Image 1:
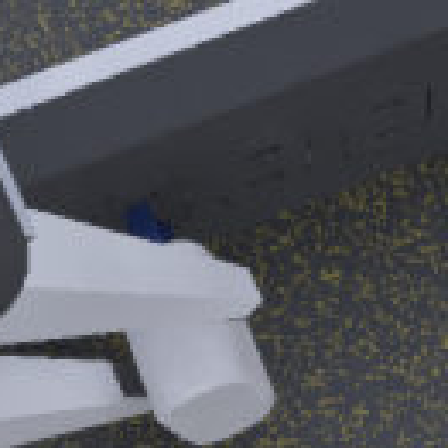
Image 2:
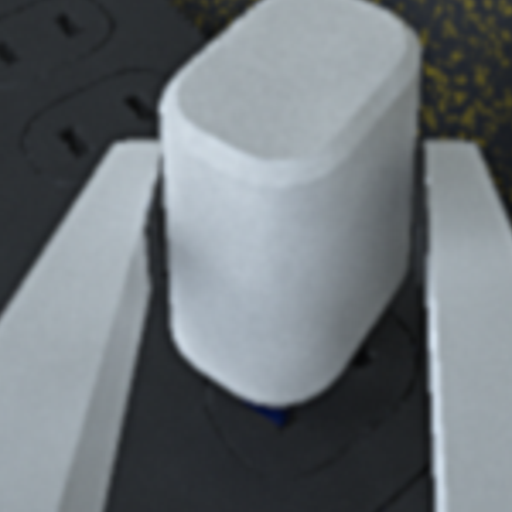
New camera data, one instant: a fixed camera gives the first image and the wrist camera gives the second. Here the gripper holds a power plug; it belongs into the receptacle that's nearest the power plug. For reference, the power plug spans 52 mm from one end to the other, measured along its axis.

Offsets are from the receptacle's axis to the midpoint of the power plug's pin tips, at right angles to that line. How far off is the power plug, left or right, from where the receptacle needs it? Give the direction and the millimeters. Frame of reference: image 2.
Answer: 2.5 mm left
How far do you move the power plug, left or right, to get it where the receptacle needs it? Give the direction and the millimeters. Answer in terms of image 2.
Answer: 2.5 mm right
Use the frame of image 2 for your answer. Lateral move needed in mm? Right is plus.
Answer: 2.5 mm
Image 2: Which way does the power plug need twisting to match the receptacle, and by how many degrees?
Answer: Clockwise, 19°
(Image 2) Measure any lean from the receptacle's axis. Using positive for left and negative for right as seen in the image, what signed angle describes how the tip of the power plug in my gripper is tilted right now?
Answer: 3°
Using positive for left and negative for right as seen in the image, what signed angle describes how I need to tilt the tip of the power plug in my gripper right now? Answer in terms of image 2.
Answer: -3°
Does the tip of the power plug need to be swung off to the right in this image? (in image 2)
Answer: Yes.
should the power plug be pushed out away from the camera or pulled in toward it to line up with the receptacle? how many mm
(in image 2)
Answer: pushed out away from the camera, 1.3 mm
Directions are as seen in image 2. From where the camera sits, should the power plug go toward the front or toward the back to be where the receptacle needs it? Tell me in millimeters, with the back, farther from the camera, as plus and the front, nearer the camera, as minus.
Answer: +1.3 mm
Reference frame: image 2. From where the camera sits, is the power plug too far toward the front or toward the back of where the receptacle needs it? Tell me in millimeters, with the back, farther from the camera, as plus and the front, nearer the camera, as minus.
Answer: -1.3 mm
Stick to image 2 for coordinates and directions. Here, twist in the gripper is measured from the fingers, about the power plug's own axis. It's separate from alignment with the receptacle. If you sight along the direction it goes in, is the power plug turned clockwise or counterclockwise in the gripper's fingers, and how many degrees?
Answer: Clockwise, 31 degrees
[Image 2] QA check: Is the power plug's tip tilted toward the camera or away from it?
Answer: The tip is tilted 2° away from the camera.
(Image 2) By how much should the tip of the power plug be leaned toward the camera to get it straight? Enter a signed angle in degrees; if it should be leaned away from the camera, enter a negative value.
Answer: 2°
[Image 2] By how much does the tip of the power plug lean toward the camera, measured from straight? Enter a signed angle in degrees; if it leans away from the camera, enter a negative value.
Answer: -2°
